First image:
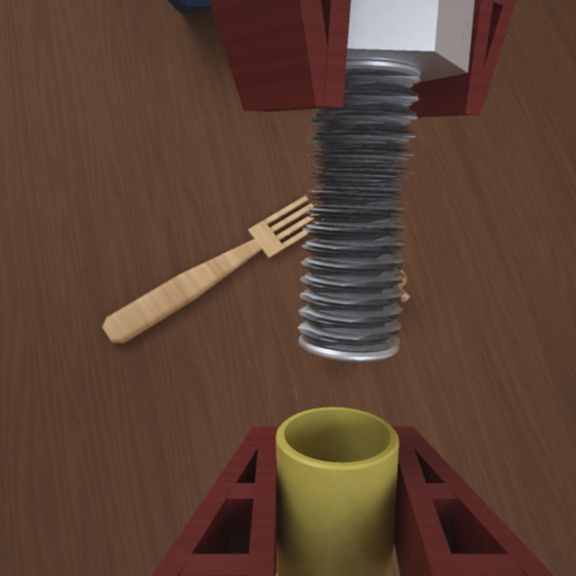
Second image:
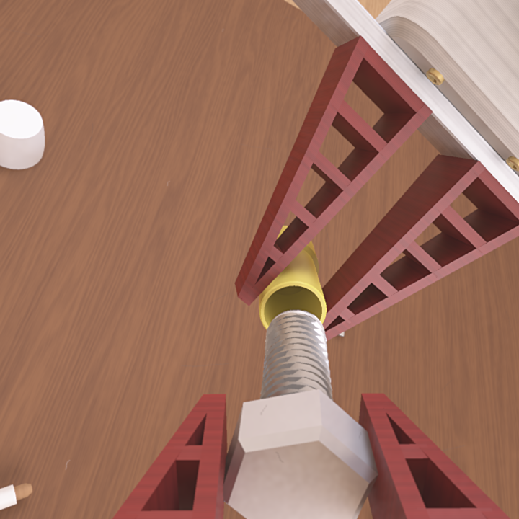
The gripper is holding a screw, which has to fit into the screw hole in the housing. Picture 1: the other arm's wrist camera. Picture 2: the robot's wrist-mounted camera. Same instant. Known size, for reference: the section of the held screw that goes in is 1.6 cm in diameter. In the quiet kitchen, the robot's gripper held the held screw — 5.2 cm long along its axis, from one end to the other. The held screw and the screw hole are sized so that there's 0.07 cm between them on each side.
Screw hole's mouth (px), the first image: [337, 433]
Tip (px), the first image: [348, 346]
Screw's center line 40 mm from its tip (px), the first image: [364, 75]
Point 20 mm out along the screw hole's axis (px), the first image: [339, 316]
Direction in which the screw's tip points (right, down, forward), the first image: [-0.04, 0.98, 0.19]
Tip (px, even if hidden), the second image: [295, 334]
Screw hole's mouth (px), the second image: [293, 312]
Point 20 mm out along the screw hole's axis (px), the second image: [298, 348]
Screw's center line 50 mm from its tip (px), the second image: [296, 485]
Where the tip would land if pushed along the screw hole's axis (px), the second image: [291, 307]
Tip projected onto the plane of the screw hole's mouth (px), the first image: [345, 436]
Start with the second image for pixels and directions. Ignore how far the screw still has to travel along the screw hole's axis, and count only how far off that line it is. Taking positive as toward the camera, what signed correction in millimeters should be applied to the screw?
-2 mm
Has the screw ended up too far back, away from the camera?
No
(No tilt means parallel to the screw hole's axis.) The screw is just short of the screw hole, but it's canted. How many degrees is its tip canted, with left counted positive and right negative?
-4°
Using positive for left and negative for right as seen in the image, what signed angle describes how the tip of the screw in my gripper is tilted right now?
-4°
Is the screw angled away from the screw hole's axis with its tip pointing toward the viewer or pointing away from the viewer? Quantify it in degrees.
0°
